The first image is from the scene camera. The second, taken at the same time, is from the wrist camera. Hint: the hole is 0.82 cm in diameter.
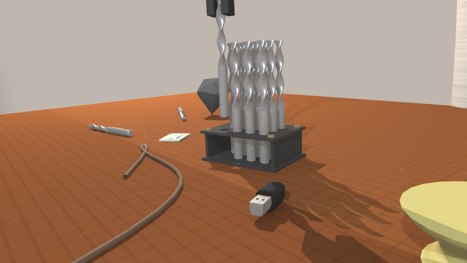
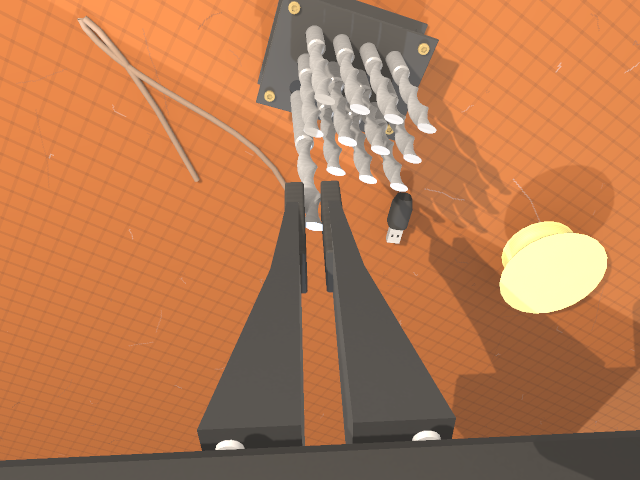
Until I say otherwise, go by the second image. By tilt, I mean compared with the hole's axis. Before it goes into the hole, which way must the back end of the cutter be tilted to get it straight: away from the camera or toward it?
The back end must be tilted 3° toward the camera.
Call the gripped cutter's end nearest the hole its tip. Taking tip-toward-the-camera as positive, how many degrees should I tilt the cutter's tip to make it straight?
-3 degrees
